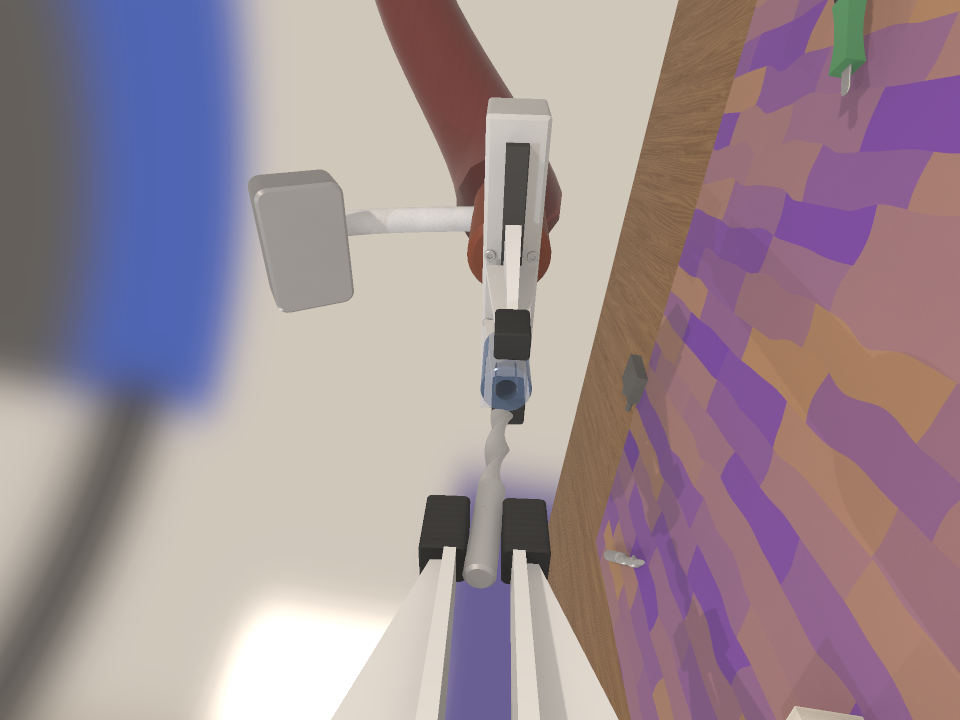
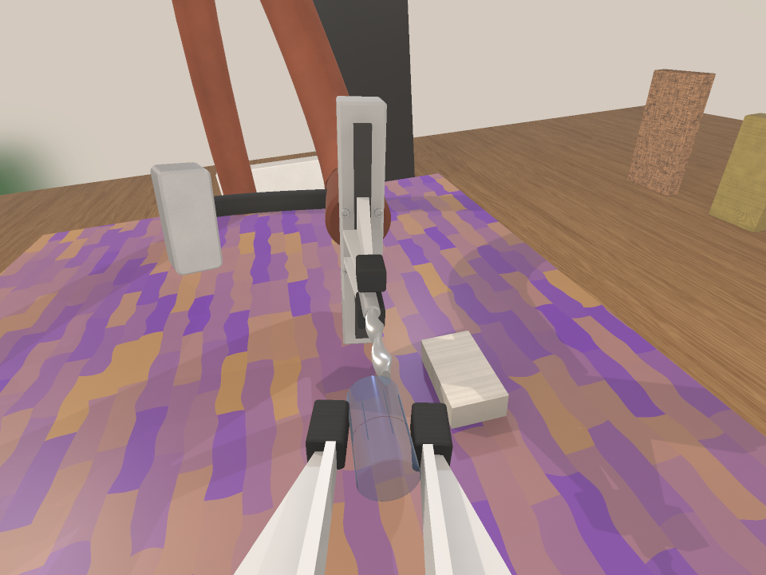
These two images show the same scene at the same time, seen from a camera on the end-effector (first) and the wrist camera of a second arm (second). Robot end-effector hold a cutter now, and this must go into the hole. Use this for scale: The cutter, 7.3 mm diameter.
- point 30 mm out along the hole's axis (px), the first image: (506, 444)
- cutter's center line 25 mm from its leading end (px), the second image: (375, 331)
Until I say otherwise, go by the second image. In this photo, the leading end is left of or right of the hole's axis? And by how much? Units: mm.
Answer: 5.6 mm right
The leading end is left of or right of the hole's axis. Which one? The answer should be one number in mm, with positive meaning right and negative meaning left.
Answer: 5.6
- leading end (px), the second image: (386, 378)
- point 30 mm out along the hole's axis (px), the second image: (362, 339)
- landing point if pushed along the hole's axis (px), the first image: (502, 403)
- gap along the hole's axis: 6.0 mm
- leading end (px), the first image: (502, 413)
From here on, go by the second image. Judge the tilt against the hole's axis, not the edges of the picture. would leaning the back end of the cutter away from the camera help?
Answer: yes
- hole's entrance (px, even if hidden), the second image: (372, 394)
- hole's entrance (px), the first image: (506, 389)
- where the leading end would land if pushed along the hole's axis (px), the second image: (389, 390)
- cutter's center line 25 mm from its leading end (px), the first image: (495, 461)
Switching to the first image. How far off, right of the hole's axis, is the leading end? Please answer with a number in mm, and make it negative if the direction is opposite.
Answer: -1.4
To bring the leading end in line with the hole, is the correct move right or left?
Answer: right
